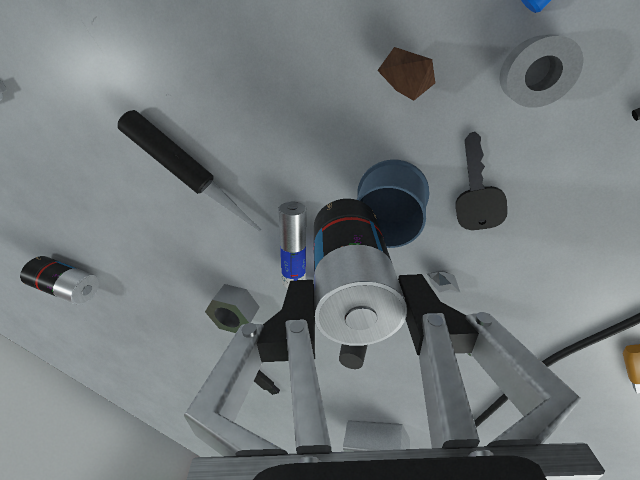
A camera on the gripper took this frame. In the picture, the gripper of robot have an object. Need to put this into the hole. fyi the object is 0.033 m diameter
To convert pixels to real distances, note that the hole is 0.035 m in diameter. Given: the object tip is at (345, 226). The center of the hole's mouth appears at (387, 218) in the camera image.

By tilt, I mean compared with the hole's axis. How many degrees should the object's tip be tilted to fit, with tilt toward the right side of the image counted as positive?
16.3°
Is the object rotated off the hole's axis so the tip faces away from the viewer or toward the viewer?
away
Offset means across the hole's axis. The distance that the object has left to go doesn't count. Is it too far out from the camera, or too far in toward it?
Too far out from the camera, 6.2 mm.
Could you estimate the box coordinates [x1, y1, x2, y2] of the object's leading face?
[313, 198, 376, 252]
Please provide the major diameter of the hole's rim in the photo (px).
68
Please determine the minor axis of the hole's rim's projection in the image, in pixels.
58
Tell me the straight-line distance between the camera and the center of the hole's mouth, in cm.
16.3 cm
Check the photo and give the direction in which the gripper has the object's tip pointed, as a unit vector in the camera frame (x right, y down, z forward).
[-0.01, -0.55, 0.83]
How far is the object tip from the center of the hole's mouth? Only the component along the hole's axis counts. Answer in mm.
8.6 mm
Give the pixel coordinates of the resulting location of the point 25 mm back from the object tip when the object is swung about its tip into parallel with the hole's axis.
(334, 255)
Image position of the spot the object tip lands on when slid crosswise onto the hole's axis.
(386, 227)
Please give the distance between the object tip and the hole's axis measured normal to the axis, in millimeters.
21.0
